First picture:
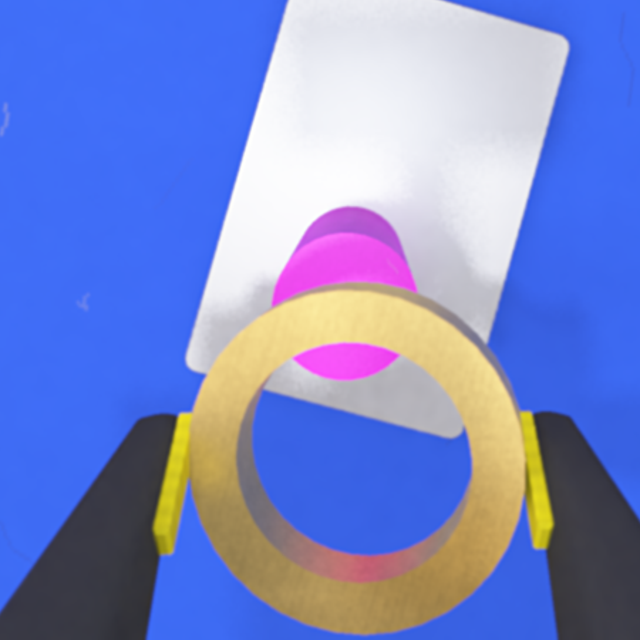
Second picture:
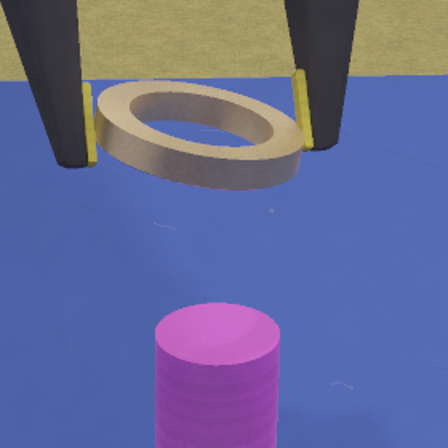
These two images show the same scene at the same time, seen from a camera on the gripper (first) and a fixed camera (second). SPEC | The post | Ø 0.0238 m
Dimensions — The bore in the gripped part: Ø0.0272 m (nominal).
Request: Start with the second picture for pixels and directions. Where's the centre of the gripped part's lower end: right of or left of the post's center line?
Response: Left

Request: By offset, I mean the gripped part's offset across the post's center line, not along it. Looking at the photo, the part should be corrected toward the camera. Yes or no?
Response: Yes

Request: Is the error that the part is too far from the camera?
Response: Yes

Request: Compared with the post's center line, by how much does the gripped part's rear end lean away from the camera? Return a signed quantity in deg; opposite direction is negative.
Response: 3

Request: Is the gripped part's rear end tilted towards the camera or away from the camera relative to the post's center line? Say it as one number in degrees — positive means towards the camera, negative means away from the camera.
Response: -3
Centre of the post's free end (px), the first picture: (345, 306)
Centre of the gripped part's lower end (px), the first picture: (361, 442)
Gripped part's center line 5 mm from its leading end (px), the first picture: (353, 458)
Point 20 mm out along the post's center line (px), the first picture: (342, 336)
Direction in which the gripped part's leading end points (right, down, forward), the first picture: [0.12, 0.00, 0.99]
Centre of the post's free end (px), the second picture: (217, 333)
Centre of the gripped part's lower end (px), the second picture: (196, 148)
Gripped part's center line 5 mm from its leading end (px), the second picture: (201, 123)
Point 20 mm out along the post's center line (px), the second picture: (219, 238)
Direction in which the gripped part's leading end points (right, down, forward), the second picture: [-0.22, 0.92, 0.32]
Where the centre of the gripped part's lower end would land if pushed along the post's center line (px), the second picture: (194, 311)
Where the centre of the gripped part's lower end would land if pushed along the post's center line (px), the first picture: (361, 363)
